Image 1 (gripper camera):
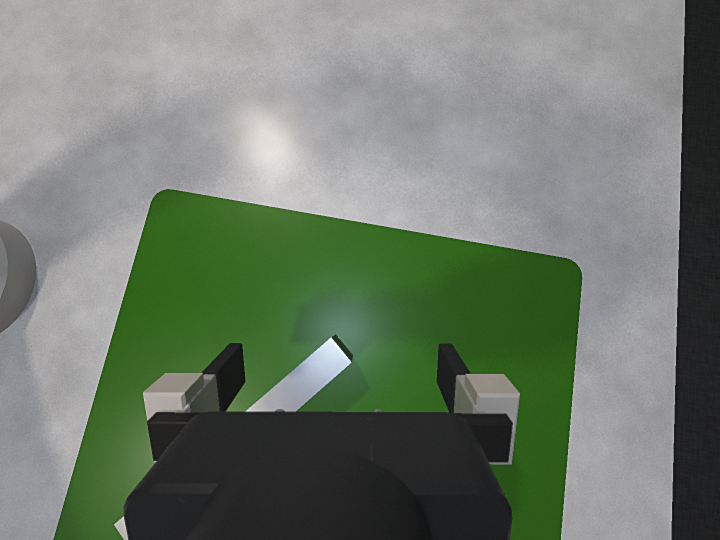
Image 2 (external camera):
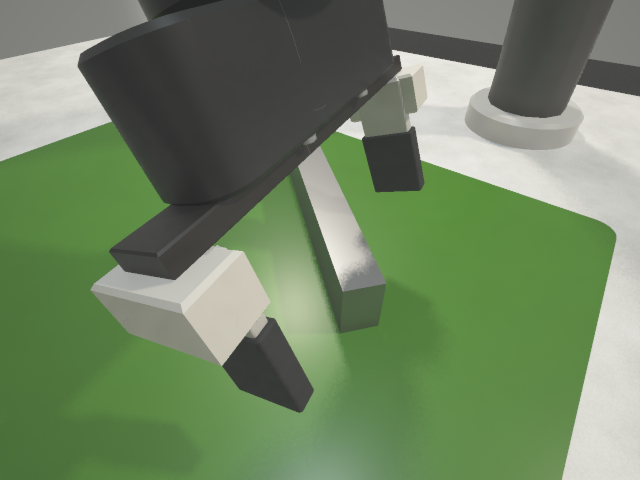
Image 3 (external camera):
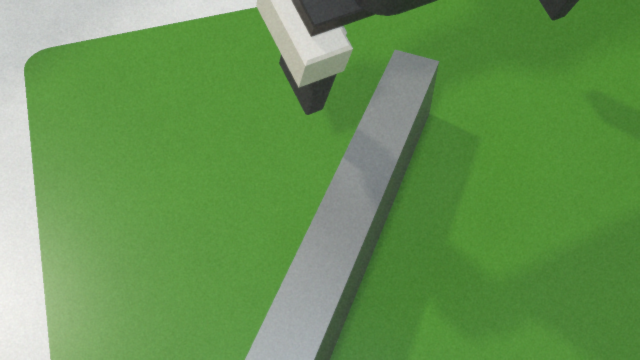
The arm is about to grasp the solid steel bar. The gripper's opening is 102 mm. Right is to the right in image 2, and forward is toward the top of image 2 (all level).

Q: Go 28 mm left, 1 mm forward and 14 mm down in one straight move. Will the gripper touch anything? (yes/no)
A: yes
